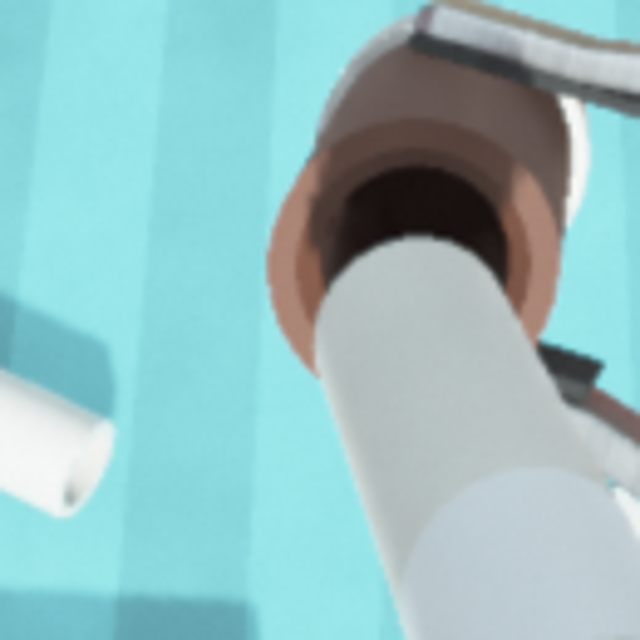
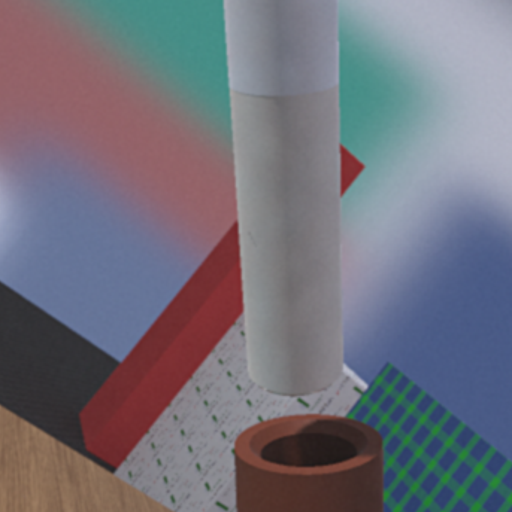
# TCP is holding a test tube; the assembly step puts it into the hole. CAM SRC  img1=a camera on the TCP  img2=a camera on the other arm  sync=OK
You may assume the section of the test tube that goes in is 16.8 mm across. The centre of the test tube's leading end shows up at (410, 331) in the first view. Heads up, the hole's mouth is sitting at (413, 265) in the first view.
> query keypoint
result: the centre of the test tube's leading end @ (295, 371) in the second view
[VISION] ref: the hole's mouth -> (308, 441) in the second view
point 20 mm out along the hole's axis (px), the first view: (393, 325)
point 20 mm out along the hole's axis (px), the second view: (306, 334)
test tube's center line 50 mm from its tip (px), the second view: (284, 95)
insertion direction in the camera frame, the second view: [0.02, 0.99, 0.13]
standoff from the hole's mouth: 13.6 mm
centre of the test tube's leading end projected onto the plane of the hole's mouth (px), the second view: (297, 445)
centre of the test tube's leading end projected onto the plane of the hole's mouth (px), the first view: (422, 290)
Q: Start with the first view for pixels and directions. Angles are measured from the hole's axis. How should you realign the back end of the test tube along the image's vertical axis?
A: Tilt it up
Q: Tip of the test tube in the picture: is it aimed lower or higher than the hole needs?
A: higher
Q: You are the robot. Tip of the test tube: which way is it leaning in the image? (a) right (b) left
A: b
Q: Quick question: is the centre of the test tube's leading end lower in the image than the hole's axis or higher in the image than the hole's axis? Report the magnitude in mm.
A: lower, 2.3 mm
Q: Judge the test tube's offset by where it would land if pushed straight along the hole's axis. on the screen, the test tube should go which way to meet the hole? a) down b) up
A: b
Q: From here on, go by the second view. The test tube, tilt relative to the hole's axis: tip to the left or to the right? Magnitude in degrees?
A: right, 0.7°
